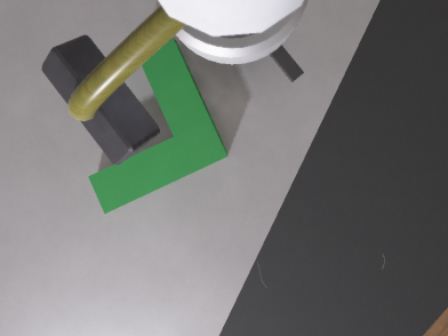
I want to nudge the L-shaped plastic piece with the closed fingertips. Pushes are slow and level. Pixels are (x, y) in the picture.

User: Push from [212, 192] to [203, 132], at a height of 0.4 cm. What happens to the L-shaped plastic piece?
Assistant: It slides, and turns counterclockwise by about 25° (seen from above).
